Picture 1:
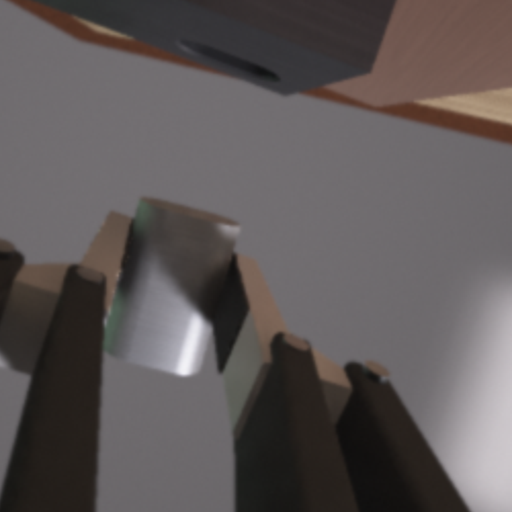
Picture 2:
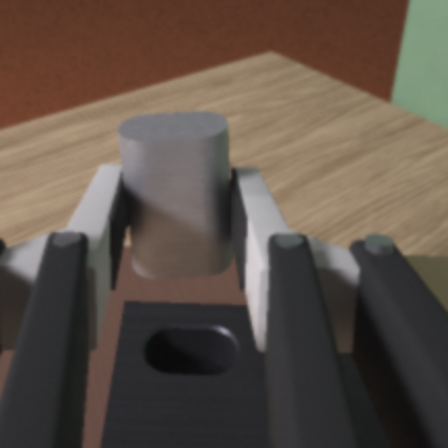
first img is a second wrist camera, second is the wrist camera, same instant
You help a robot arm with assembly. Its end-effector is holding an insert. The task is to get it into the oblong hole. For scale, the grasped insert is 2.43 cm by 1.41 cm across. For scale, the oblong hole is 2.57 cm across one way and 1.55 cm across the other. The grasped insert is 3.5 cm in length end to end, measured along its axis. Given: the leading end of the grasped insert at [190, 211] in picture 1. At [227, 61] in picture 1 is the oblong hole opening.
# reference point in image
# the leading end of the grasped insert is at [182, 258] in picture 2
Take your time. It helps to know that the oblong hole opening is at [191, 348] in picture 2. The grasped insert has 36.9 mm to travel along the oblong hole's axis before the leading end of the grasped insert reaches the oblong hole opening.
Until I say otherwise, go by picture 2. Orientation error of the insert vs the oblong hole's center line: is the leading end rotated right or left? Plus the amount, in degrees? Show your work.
Leading end at [182, 258]
30 mm back along its center line: [174, 147]
If it were straight, that would be at [184, 151]
The difference has a component of 10.6 px left
At about 4.52 px/mm, that's 10.6 / 4.52 = 2.3 mm
Its back end leans asin(2.3 / 30) = 4° that way, so its leading end points right
Answer: right, 4 deg
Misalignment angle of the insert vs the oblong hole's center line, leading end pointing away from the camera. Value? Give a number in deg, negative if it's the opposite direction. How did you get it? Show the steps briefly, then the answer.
Leading end at [182, 258]
30 mm back along its center line: [174, 147]
If it were straight, that would be at [184, 151]
The difference has a component of 4.7 px farther from the camera
At about 2.36 px/mm, that's 4.7 / 2.36 = 2.0 mm
Its back end leans asin(2.0 / 30) = 4° that way, so its leading end points closer to the camera
Answer: -4
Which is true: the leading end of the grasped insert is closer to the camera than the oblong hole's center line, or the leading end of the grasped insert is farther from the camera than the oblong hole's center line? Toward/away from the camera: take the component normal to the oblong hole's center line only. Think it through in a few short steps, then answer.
Picture 2: leading end at [182, 258], oblong hole at [191, 348]
Picture 1: leading end at [190, 211], oblong hole at [227, 61]
Let g be the gap along the axis, d the offset away from picture 2's camera, and s the offset to the right in picture 2
s ≈ -2.7 mm
In picture 2 it looks 19.8 mm out along the axis: 0.66 g + 0.75 d + 0.01 s = 19.8
In picture 1 it looks 35.2 mm out along the axis: 0.98 g + 0.19 d - 0.02 s = 35.2
Solving: g = 37.1 mm, d = -6.2 mm
Answer: closer
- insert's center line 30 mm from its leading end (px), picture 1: [156, 333]
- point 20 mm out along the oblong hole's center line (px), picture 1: [200, 139]
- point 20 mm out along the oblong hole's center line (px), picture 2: [192, 294]
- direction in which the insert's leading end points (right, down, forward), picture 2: [0.06, 0.93, 0.37]
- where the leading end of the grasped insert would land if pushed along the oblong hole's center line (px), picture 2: [180, 366]
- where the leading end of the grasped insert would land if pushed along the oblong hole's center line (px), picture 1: [243, 61]
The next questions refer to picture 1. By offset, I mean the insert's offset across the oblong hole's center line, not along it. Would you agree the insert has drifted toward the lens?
Yes
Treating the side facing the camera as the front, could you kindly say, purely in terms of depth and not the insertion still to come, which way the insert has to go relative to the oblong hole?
Toward the back
